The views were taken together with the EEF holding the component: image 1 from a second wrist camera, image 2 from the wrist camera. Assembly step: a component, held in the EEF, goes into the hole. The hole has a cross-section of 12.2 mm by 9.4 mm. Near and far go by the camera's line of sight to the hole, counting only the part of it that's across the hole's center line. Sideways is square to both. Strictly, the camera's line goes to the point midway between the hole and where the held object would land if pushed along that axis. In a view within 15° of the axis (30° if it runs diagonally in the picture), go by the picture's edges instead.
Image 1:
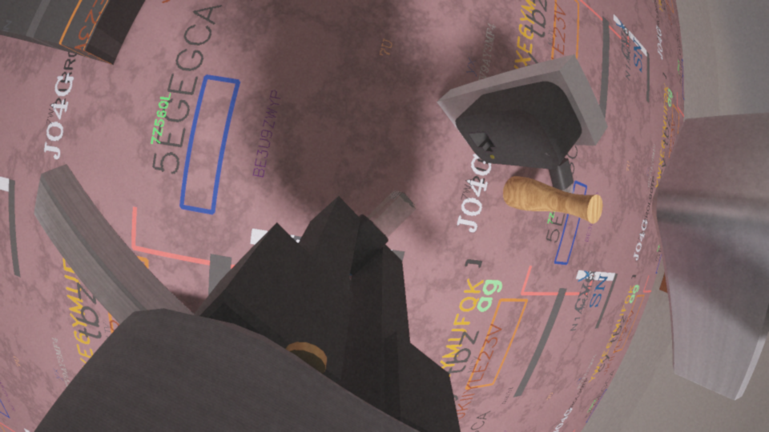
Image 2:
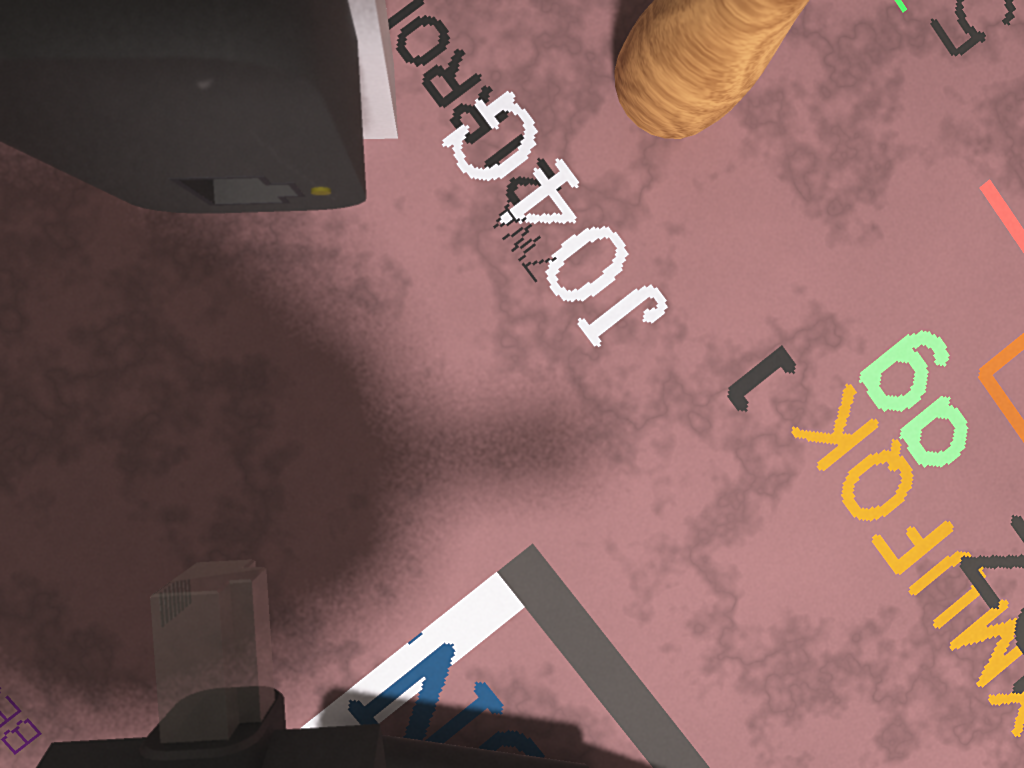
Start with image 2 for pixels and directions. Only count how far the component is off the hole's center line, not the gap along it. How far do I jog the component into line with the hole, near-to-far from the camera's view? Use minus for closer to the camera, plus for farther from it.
-2.0 mm
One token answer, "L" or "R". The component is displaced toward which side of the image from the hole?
L
